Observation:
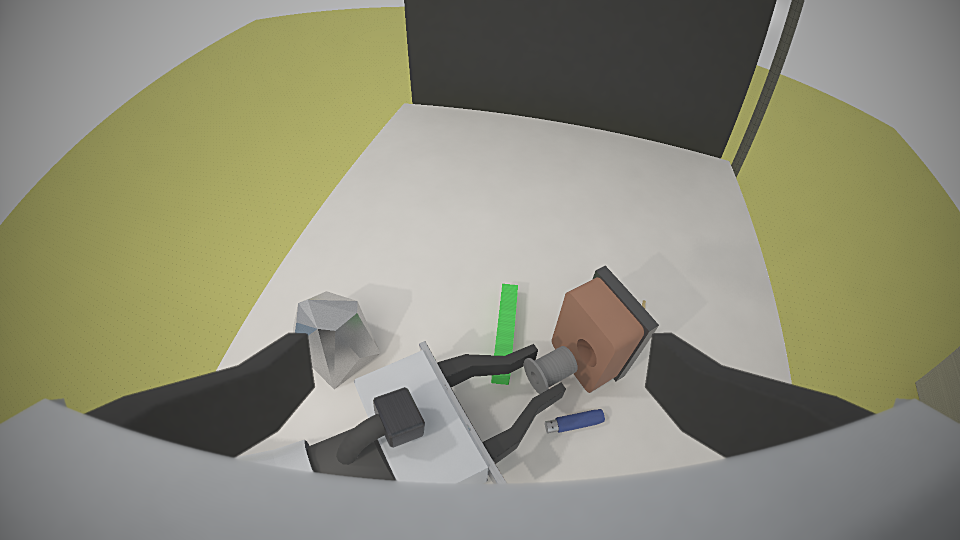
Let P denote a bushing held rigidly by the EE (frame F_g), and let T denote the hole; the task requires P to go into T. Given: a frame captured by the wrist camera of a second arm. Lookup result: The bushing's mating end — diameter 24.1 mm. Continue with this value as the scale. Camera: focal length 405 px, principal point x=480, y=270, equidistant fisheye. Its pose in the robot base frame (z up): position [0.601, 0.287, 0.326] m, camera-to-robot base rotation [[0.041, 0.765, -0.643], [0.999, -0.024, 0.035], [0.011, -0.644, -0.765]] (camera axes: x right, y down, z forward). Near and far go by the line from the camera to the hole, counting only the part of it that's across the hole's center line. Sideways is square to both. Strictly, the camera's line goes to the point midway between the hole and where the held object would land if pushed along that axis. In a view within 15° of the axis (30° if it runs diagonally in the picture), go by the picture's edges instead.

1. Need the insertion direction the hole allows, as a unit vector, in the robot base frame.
[-0.44, 0.90, 0.00]
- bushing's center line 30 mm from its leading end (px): x=537, y=376
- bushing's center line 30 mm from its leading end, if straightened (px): x=537, y=376

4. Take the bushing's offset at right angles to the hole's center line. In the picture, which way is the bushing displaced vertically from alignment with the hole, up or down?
Up
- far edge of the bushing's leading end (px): x=563, y=362
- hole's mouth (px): x=586, y=353
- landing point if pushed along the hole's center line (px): x=582, y=351

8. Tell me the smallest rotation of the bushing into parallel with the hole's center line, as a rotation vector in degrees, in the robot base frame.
[0, 0, 0]
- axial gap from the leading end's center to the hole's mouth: 0.0143 m

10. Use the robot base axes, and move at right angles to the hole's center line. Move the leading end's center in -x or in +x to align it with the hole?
+x
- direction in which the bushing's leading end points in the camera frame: [0.88, -0.36, 0.32]

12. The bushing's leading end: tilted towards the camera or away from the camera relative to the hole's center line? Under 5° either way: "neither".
neither
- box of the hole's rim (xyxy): [577, 338, 596, 366]
